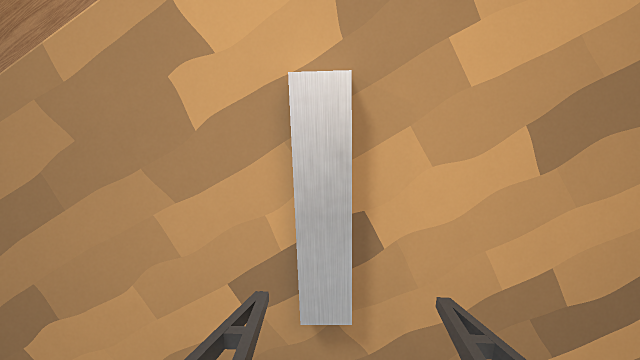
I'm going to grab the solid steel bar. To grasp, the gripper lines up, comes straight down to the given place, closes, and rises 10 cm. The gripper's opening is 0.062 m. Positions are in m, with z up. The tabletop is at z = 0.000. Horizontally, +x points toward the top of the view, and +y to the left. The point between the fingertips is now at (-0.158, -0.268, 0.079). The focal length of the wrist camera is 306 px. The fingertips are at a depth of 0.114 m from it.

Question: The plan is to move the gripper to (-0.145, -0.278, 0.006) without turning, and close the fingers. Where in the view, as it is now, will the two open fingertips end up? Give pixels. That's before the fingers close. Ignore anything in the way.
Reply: (307, 204) and (412, 206)

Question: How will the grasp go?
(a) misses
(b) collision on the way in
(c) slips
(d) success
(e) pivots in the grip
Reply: b
